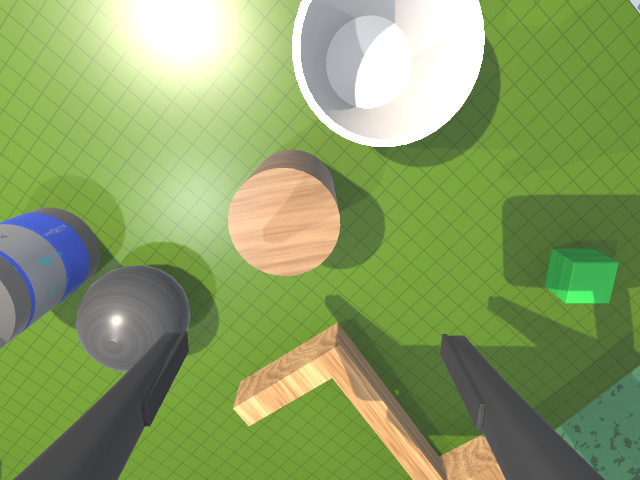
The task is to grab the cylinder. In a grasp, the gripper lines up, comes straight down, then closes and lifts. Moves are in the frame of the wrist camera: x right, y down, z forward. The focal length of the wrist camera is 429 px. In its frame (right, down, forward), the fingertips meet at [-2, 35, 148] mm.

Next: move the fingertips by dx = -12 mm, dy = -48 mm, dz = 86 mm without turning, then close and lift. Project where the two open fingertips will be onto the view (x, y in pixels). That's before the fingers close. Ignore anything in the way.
[214, 214] and [373, 216]

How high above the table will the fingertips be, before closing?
49 mm

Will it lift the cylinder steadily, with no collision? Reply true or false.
true

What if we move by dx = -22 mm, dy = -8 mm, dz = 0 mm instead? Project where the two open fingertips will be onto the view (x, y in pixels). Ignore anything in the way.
[123, 317] and [376, 320]

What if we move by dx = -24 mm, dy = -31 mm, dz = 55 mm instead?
[173, 248] and [357, 251]
